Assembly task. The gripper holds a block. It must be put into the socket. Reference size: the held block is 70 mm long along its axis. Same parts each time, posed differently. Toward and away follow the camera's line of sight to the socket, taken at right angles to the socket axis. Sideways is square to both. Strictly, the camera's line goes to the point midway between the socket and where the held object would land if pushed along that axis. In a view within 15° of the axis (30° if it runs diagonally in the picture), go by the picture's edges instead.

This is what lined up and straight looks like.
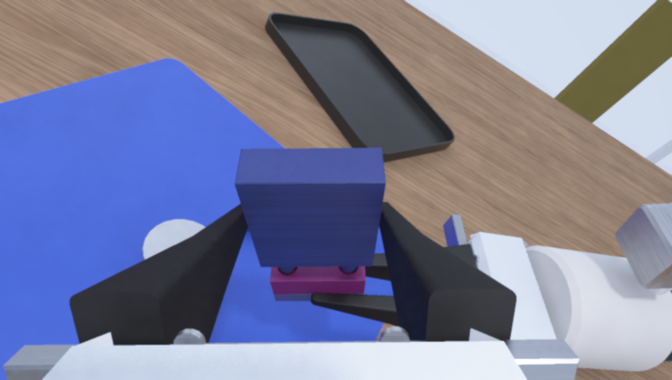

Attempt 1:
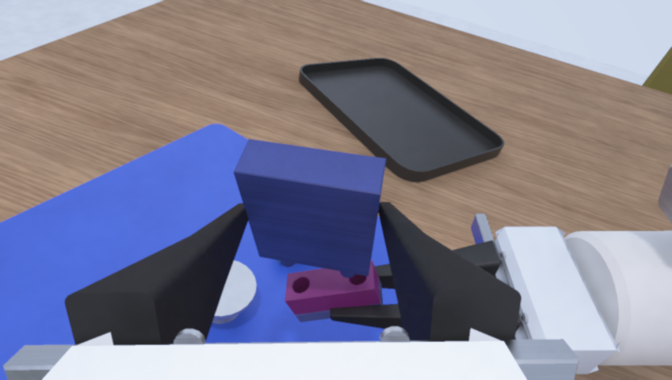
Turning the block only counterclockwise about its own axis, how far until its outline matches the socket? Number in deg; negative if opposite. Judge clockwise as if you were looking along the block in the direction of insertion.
12
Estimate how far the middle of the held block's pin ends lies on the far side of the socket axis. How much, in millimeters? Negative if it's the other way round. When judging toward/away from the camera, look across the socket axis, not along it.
3
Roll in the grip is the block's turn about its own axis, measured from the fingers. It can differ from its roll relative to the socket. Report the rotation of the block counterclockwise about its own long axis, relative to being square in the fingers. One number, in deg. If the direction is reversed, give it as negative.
-12
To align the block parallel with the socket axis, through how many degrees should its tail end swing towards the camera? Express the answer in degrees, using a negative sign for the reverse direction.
-12
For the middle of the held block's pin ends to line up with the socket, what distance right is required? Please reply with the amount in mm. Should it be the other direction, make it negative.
1

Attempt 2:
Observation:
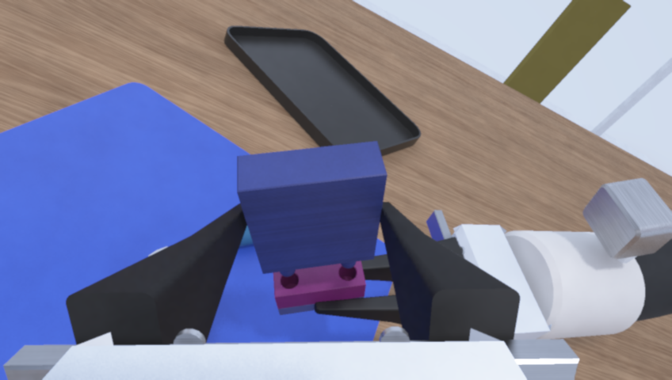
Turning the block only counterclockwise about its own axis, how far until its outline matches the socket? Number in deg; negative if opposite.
0
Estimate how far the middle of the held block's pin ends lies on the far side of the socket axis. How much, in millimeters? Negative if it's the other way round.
1
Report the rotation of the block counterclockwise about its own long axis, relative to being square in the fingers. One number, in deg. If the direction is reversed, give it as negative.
8
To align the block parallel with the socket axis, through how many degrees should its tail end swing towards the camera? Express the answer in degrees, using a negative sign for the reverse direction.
0

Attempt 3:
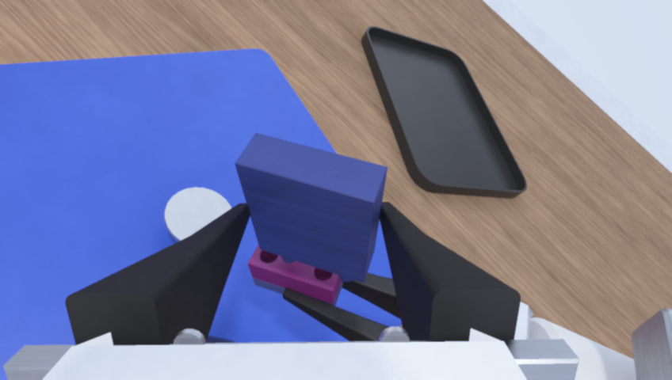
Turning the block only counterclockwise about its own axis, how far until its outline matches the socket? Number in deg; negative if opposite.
0
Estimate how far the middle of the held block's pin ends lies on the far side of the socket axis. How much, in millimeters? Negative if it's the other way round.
-6
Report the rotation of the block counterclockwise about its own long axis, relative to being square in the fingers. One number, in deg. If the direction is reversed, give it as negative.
-20
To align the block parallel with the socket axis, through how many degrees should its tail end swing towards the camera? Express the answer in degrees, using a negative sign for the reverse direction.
-2
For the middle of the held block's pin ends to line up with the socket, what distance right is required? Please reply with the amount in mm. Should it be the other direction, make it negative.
-10

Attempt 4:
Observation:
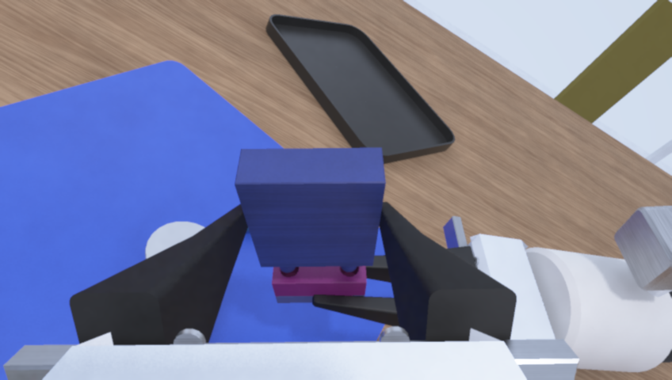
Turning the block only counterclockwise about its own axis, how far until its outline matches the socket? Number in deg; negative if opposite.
0
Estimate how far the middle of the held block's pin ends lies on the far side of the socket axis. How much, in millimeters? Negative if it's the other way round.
0
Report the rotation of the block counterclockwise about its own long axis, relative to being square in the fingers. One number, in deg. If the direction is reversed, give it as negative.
0
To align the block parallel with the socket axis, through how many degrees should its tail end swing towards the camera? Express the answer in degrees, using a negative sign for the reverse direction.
0
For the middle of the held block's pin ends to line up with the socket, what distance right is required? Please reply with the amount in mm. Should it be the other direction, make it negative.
0

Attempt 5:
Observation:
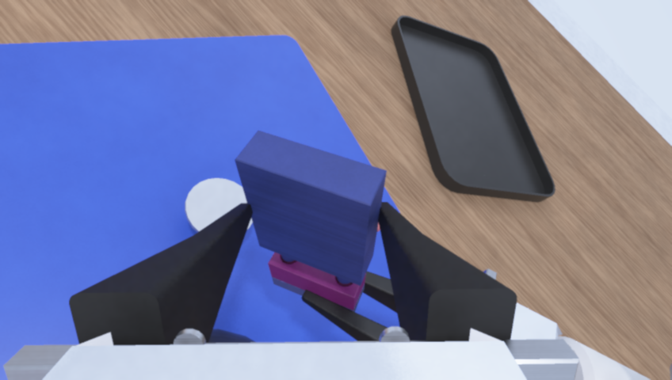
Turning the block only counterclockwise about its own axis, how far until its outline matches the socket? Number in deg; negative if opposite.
0
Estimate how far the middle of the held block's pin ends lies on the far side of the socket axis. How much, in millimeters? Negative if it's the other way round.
0
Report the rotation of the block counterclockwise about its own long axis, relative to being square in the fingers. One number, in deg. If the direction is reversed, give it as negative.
-24
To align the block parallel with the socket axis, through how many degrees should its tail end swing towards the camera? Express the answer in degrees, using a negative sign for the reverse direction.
0
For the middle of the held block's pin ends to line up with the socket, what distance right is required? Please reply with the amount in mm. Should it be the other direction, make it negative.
0

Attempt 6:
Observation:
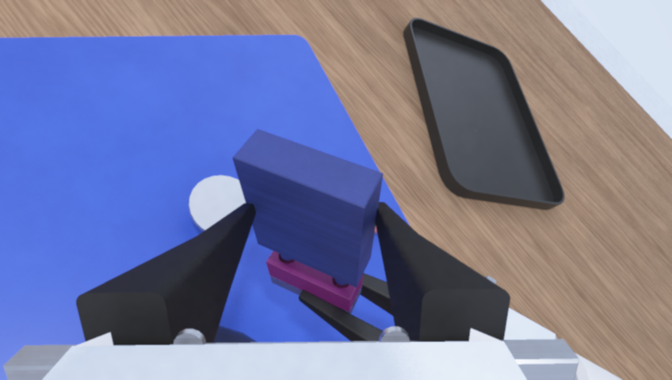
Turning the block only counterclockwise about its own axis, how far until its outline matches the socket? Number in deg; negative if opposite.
0
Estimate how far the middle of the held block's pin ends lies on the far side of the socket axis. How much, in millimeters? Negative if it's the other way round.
0
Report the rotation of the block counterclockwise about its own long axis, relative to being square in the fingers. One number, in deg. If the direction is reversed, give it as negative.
-26
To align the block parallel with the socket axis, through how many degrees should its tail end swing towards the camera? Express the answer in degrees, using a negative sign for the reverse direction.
0
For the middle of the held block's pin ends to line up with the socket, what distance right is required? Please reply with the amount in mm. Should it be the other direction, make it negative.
0

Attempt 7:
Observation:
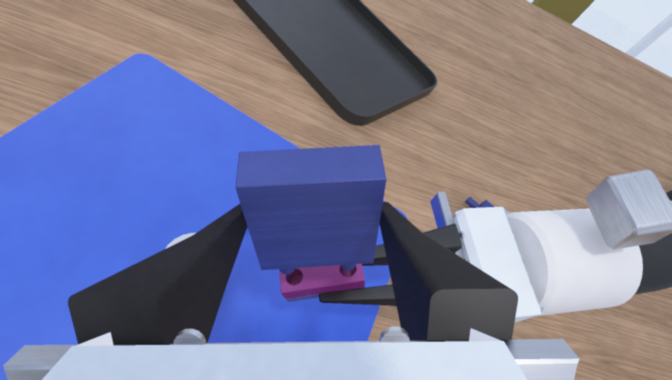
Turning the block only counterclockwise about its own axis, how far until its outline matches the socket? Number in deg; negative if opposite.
3
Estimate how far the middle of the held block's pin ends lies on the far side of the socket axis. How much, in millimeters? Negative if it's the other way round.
-3
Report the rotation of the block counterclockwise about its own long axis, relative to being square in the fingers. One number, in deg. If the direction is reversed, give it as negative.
3
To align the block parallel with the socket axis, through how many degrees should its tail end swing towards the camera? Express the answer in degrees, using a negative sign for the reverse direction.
9
